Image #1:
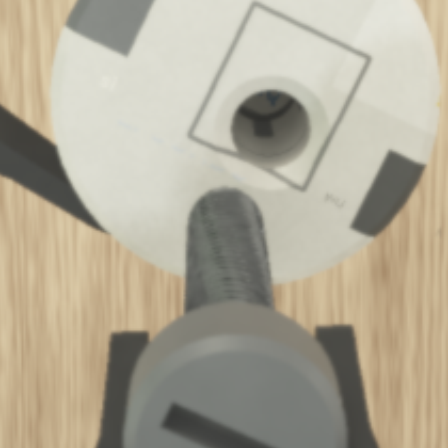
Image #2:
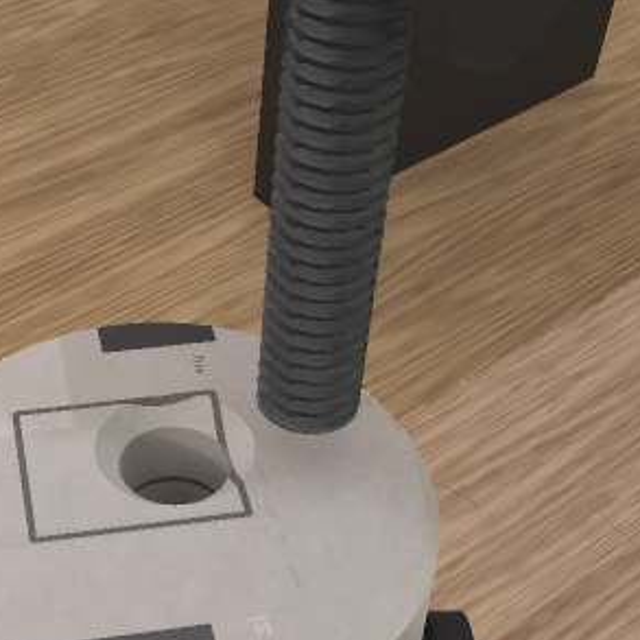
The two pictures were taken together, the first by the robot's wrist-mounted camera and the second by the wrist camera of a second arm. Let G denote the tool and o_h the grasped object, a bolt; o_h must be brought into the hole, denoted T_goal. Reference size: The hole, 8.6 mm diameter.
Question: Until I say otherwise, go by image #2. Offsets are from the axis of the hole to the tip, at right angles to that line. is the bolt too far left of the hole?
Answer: no

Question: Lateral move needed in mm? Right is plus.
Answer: -10 mm

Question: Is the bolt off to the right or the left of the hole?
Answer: It's off to the right.

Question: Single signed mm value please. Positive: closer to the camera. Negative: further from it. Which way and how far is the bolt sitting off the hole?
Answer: -2

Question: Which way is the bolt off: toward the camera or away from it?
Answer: Away from the camera, 2 mm.
